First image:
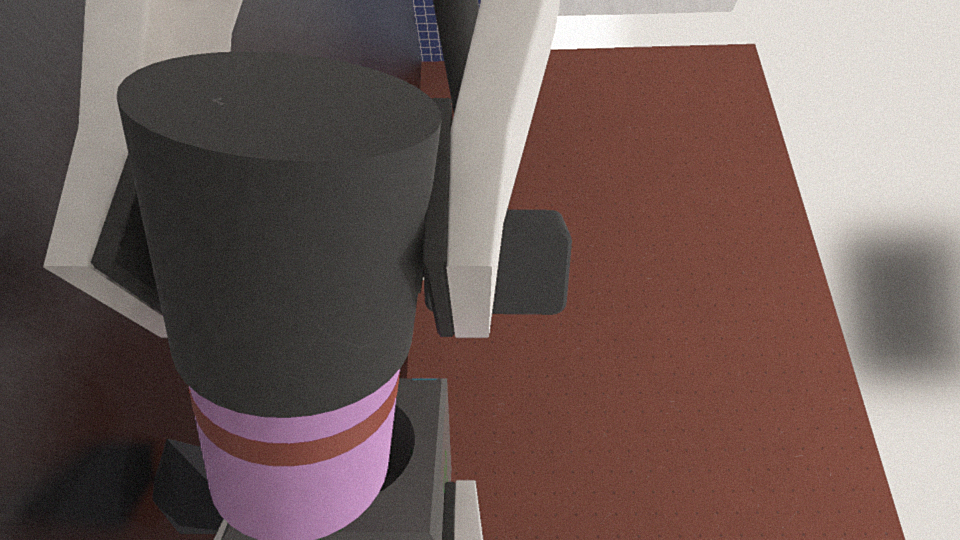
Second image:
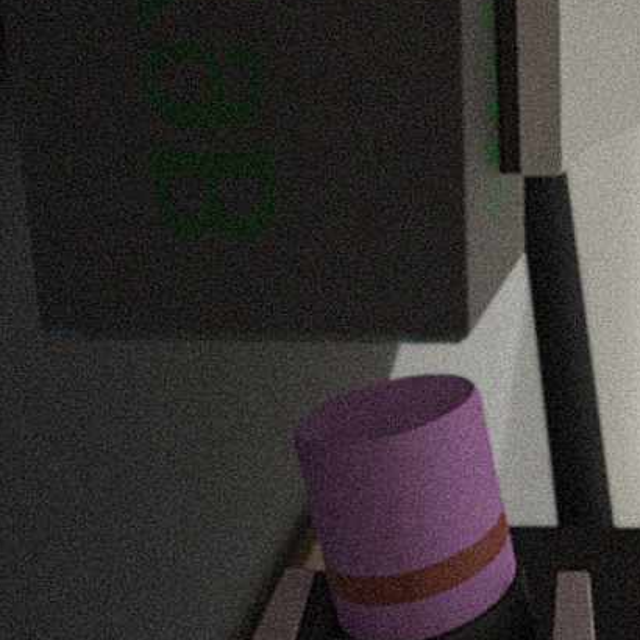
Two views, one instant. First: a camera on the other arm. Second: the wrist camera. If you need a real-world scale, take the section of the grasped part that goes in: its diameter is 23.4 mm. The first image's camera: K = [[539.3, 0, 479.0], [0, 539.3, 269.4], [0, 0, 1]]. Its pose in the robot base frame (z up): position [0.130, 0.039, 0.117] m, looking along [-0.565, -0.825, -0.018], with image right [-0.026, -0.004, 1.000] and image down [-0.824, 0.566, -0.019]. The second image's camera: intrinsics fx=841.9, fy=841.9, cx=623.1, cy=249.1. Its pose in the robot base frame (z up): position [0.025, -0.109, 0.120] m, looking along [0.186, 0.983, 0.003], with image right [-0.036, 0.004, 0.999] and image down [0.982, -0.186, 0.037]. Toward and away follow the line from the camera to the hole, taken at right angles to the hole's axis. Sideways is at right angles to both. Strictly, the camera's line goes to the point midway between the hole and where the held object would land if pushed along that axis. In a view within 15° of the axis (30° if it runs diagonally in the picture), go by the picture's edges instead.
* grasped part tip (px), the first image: (302, 464)
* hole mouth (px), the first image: (349, 444)
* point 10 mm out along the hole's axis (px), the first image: (342, 408)
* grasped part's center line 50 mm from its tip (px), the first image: (293, 118)
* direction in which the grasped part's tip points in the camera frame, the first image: [-0.17, 0.81, 0.56]
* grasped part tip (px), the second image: (387, 405)
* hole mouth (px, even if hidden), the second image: (333, 293)
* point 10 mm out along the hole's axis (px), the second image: (338, 386)
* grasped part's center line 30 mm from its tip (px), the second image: (435, 614)
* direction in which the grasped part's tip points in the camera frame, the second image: [-0.16, -0.97, -0.19]
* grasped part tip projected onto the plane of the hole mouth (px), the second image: (381, 258)
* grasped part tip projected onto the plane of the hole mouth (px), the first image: (325, 538)
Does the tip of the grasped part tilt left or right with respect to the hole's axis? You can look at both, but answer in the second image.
left
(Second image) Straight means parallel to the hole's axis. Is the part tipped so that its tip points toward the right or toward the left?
Its tip points toward the left.
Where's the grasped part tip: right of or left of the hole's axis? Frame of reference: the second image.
right
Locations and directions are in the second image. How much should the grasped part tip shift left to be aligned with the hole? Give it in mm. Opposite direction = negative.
5.3
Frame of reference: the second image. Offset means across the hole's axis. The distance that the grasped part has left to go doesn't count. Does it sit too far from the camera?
Yes.
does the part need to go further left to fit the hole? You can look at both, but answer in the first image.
no
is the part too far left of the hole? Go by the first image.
yes
